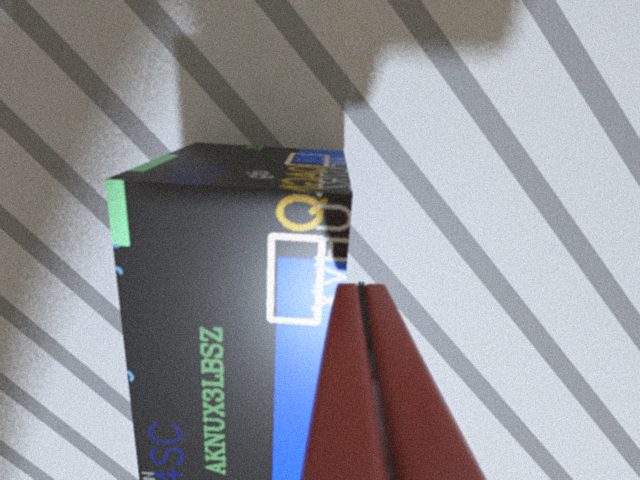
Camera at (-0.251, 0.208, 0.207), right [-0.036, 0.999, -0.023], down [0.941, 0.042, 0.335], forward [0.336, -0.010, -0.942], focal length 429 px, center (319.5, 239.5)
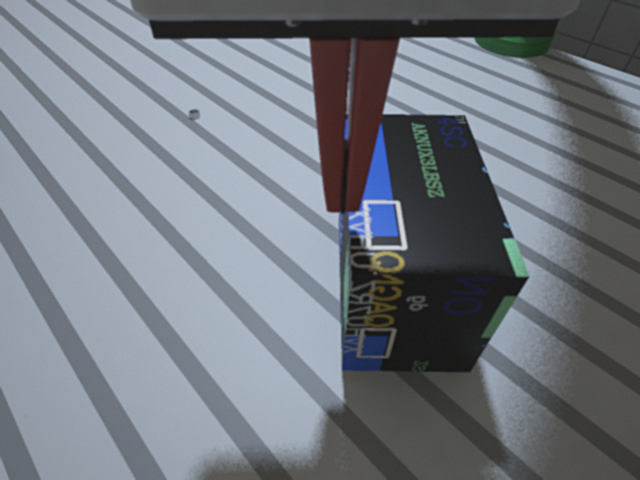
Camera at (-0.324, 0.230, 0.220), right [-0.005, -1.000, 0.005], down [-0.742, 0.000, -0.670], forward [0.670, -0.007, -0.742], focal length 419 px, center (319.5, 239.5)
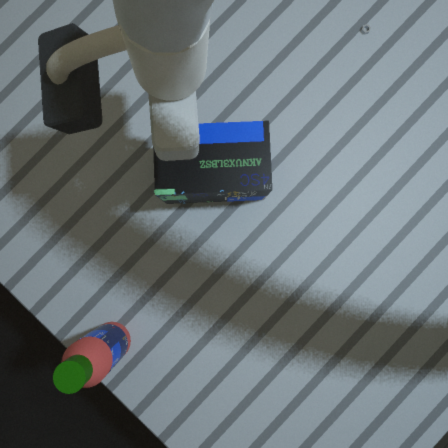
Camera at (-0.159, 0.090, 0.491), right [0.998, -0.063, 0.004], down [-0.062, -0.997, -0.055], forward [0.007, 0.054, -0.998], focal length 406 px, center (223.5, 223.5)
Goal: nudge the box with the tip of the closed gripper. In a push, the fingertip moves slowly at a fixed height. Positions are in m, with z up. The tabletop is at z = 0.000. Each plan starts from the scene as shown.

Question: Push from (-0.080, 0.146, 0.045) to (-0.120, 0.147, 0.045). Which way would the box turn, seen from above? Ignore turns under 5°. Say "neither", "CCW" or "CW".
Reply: CW

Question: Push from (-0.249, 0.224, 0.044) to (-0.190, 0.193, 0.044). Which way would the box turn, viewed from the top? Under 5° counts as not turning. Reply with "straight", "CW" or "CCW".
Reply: straight

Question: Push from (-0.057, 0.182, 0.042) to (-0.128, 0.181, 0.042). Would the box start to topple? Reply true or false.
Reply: false
